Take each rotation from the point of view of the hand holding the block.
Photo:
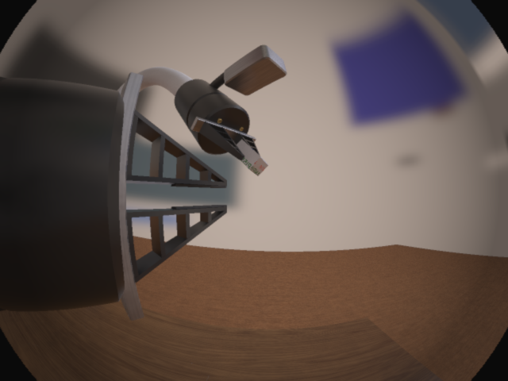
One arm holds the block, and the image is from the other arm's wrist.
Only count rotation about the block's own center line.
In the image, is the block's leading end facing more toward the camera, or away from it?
Toward

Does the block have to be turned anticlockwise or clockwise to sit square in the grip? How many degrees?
Clockwise, 19°

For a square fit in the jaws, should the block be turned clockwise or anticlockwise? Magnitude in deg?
Clockwise, 19°
